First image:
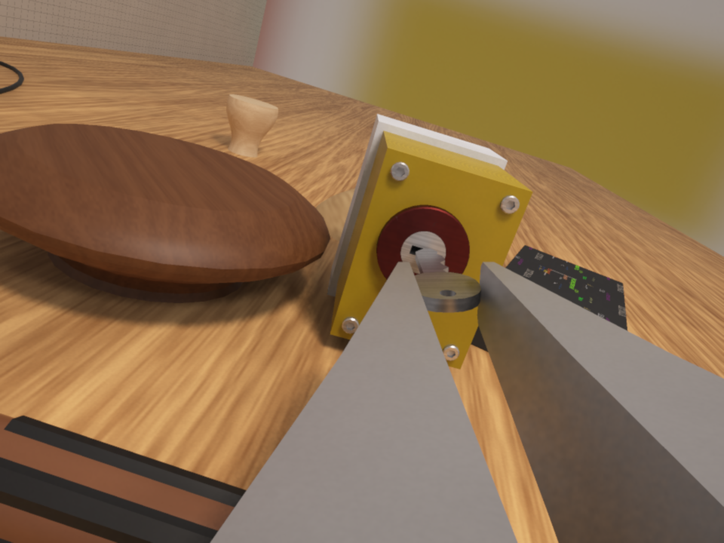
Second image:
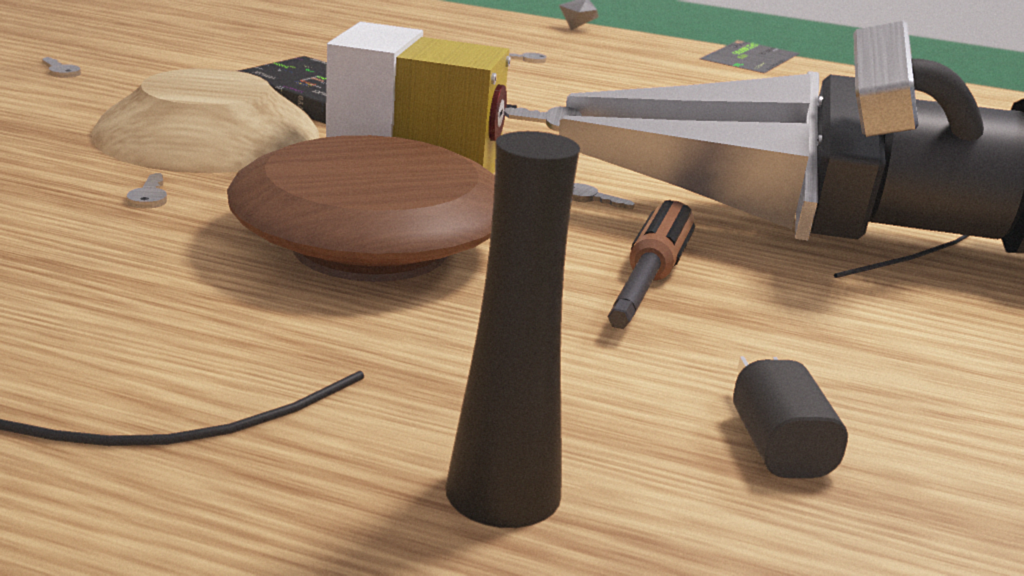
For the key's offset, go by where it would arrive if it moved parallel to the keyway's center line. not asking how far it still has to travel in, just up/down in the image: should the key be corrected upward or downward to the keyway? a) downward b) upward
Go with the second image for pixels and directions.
a
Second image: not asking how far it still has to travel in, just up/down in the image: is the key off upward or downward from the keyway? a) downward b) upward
b
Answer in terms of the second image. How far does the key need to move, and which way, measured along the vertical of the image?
1.1 mm toward the bottom
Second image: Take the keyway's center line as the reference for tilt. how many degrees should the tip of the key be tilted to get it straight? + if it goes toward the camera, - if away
-2.2°
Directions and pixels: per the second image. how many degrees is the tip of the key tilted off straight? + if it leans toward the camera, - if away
+2.2°
